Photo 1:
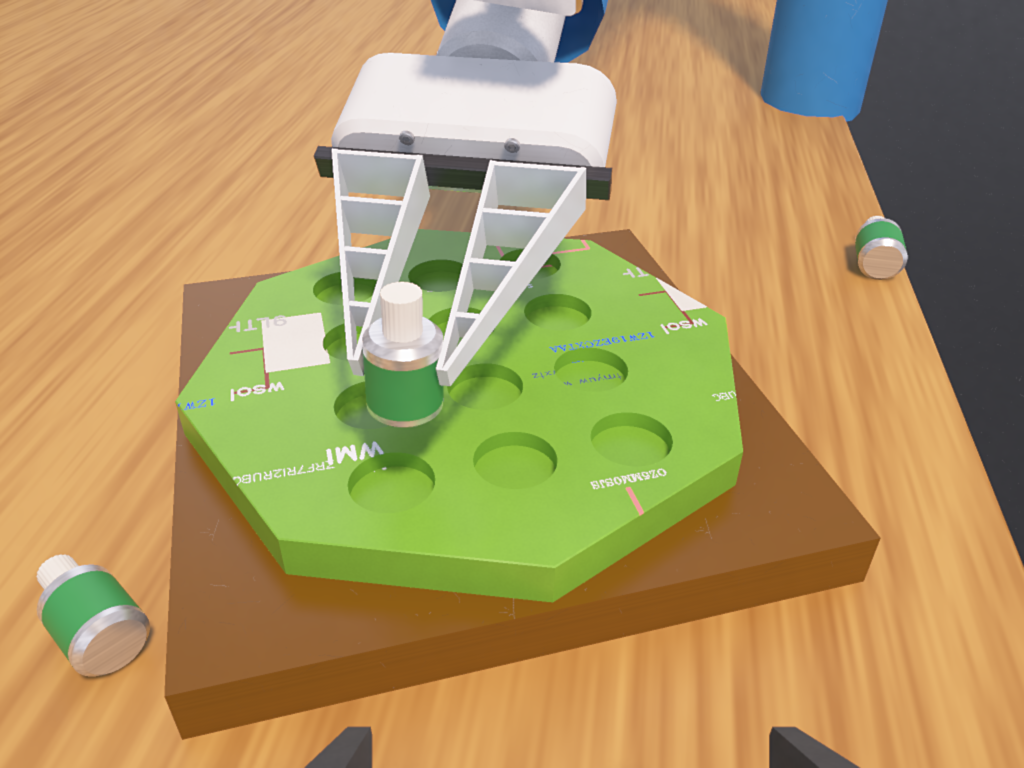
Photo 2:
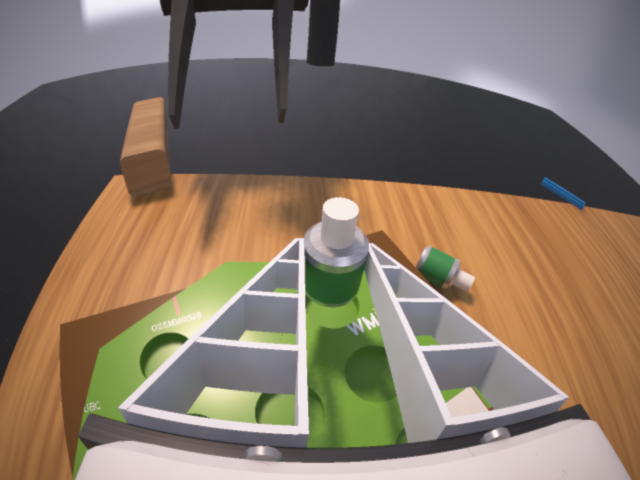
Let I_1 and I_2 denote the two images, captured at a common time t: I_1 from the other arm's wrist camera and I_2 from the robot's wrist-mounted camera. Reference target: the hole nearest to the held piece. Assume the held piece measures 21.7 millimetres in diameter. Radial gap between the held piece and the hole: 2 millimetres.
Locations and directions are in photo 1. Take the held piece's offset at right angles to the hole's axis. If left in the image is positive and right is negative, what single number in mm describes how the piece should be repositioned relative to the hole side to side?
+5.9 mm
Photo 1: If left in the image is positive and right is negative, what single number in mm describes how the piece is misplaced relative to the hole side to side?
-5.9 mm
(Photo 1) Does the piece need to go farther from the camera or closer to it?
Closer to the camera, by 6.0 mm.
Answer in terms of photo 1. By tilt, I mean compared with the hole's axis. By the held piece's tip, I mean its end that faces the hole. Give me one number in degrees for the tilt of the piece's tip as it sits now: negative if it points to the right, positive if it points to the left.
+2°
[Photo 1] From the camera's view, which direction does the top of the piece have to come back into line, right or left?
Left
